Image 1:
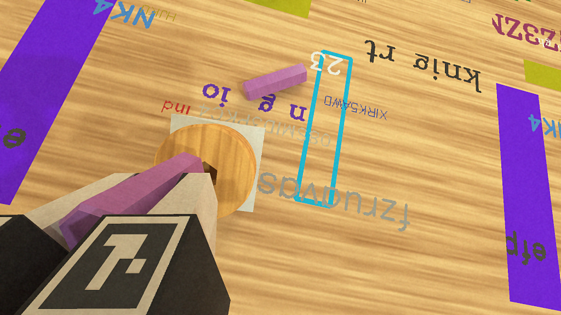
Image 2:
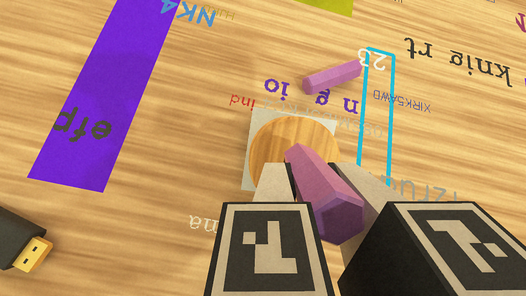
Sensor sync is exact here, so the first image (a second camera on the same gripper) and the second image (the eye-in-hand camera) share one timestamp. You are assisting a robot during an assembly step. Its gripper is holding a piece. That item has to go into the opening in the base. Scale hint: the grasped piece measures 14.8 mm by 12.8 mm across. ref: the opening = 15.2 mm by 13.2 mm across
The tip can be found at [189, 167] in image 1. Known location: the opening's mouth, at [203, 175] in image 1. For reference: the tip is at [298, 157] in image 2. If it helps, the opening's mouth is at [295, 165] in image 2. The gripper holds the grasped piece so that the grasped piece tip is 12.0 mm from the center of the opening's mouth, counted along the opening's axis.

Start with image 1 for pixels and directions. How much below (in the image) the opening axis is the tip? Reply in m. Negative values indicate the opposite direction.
-0.007
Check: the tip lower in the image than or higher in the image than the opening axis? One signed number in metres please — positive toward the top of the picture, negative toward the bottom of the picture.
0.007
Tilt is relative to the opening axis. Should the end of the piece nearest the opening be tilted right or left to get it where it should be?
left
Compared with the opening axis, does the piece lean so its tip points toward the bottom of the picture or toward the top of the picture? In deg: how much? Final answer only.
up, 5°
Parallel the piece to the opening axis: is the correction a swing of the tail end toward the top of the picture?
yes
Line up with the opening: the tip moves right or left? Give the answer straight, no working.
right
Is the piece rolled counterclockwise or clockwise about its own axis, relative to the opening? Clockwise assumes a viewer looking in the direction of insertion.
counterclockwise
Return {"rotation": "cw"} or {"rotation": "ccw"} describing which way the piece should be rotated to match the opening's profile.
{"rotation": "cw"}
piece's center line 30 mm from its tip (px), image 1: [142, 200]
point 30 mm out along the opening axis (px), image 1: [175, 199]
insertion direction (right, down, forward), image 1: [-0.07, -0.17, 0.98]
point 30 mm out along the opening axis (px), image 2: [314, 187]
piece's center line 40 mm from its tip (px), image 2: [328, 207]
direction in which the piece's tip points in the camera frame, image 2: [0.00, -0.25, 0.97]
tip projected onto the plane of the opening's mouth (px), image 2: [292, 152]
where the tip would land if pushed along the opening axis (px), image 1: [199, 161]
